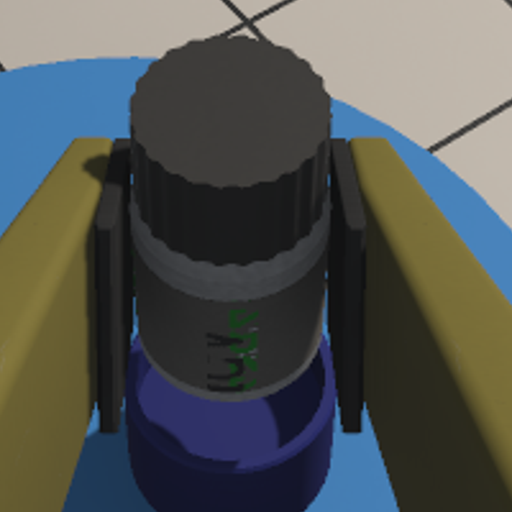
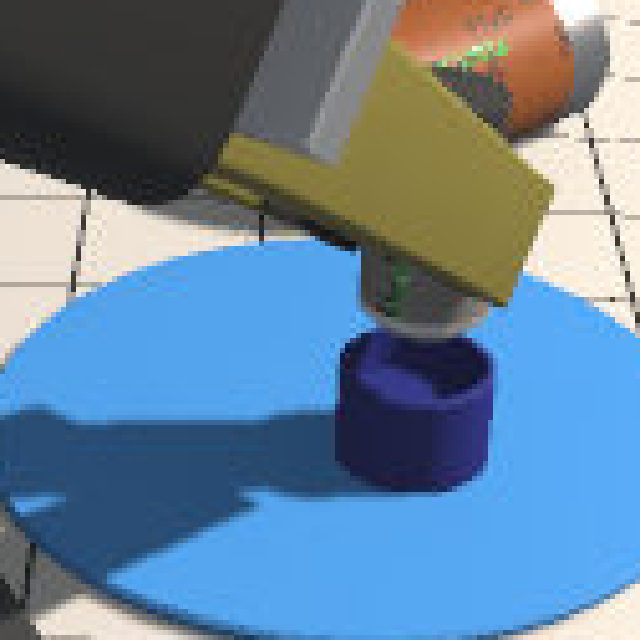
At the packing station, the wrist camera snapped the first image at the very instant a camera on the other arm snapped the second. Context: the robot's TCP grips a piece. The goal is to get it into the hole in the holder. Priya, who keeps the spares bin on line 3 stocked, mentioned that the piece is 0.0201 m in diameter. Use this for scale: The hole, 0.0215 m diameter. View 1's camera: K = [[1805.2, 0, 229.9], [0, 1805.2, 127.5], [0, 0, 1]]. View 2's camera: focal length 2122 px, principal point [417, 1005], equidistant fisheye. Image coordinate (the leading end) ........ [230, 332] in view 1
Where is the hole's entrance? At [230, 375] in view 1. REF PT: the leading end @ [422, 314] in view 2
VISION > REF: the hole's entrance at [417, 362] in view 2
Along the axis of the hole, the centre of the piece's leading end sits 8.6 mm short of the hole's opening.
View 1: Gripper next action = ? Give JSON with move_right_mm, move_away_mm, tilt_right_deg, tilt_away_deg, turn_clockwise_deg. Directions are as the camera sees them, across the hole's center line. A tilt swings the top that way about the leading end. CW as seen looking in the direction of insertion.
{"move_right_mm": 0.0, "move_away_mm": -0.2, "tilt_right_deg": 0, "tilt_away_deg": -2, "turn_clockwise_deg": 0}
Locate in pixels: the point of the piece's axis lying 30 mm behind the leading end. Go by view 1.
[230, 158]
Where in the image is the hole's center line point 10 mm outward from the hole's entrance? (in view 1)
[230, 327]
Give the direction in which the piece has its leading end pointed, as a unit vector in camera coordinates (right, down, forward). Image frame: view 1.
[0.00, 0.65, 0.76]
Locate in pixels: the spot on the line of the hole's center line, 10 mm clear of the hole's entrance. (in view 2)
[422, 306]
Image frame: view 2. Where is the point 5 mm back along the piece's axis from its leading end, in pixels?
[425, 285]
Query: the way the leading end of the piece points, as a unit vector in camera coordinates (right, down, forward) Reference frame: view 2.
[-0.09, 0.67, 0.73]
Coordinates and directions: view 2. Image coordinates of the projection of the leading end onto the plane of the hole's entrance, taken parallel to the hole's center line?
[418, 361]
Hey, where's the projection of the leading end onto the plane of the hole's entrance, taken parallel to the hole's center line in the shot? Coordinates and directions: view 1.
[230, 373]
